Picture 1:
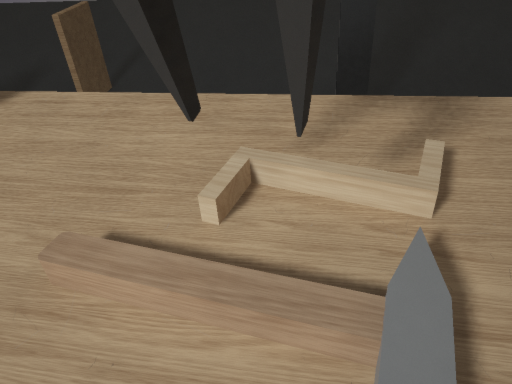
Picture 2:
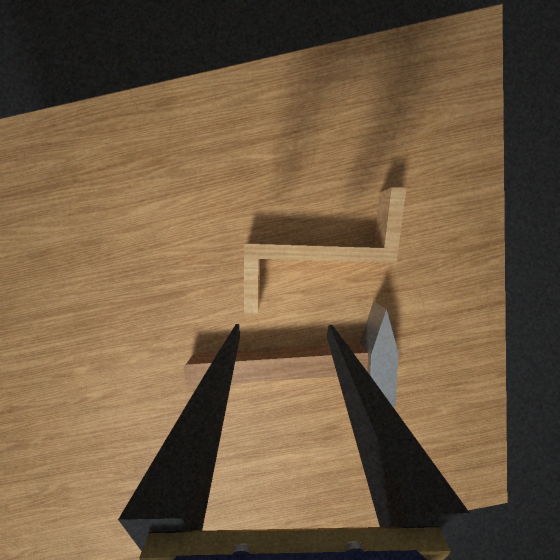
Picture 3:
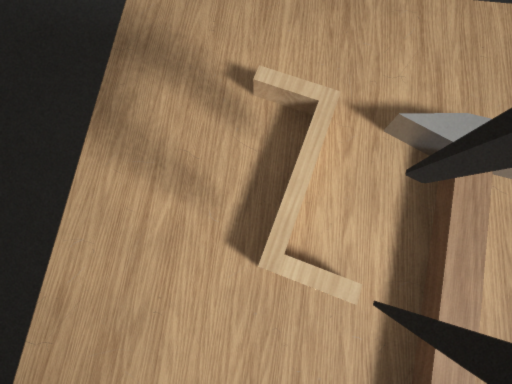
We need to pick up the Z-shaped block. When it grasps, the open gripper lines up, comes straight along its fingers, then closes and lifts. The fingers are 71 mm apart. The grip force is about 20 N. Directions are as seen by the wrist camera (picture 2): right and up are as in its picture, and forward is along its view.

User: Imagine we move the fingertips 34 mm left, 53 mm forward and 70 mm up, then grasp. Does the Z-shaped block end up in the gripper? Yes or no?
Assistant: No

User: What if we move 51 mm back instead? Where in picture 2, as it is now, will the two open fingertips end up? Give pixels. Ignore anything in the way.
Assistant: (222, 351) and (347, 351)

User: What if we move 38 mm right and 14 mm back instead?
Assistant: (287, 334) and (382, 334)
